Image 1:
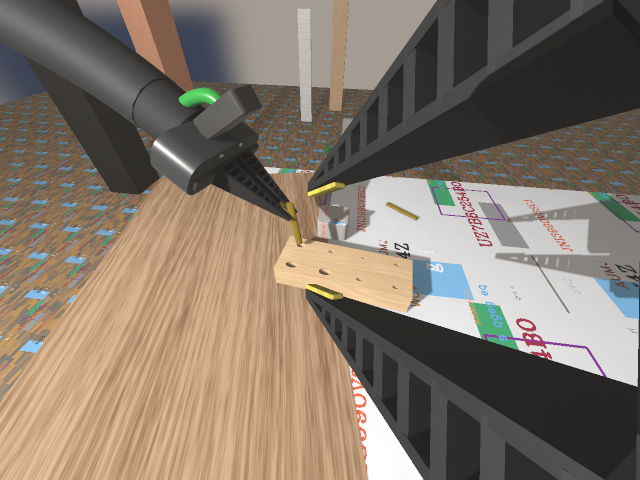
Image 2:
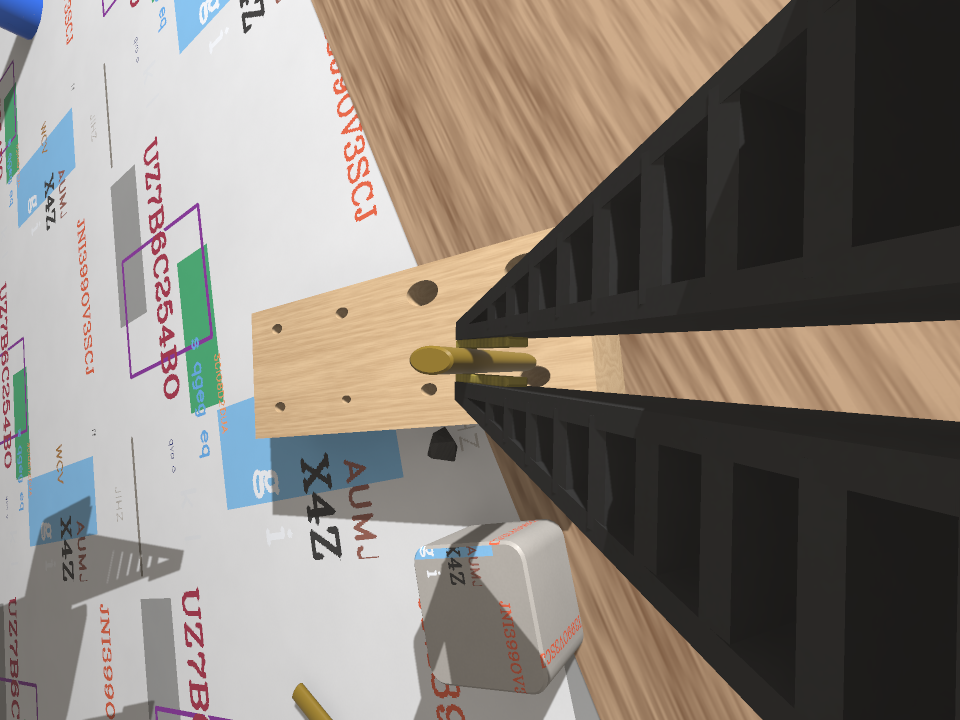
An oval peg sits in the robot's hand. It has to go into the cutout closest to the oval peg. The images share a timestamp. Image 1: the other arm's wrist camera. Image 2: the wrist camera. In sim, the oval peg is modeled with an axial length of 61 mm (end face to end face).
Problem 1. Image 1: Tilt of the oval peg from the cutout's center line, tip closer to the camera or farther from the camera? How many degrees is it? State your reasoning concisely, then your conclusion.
Tip at x=299, y=243
50 mm back along its center line: x=291, y=210
If it were straight, that would be at x=297, y=212
The difference has a component of 2.9 px farther from the camera
At about 0.51 px/mm, that's 2.9 / 0.51 = 5.7 mm
Its tail end leans asin(5.7 / 50) = 7° that way, so its tip points closer to the camera
So: 7 degrees closer
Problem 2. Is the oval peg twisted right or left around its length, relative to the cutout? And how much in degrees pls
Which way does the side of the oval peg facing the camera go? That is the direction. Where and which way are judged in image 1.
8 degrees left
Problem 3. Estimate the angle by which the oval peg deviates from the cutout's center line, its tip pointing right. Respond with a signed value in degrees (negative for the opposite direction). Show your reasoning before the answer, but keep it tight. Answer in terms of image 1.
Tip at x=299, y=243
50 mm back along its center line: x=291, y=210
If it were straight, that would be at x=297, y=212
The difference has a component of 6.0 px left
At about 0.84 px/mm, that's 6.0 / 0.84 = 7.1 mm
Its tail end leans asin(7.1 / 50) = 8° that way, so its tip points right
So: 8
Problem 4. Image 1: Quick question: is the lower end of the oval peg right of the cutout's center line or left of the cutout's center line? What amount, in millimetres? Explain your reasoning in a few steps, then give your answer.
Tip at x=299, y=243, cutout at x=300, y=245
Gap along the axis ≈ 8.0 mm
Pushed straight in, it lands at x=299, y=247
Its miss has a component of 1.2 px left
Scale that way ≈ 0.75 px/mm
Offset = 1.2 / 0.75 = 1.6 mm
So: 1.6 mm left
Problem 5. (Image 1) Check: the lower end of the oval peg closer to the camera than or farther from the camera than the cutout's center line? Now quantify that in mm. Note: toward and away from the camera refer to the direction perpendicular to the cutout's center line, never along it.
4.2 mm closer
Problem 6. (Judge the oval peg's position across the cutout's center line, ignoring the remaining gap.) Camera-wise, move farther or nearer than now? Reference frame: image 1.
Farther
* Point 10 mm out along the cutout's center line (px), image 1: x=300, y=239
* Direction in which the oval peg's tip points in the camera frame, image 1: [0.14, 0.78, 0.60]
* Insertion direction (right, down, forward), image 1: [-0.02, 0.73, 0.69]
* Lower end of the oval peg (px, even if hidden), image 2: x=521, y=362
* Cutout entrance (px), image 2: x=534, y=377
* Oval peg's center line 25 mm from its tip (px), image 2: x=493, y=361
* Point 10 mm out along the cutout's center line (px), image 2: x=520, y=376
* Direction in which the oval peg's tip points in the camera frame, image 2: [0.37, 0.01, 0.93]
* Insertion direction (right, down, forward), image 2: [0.53, 0.05, 0.85]
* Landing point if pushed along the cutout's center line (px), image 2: x=533, y=363
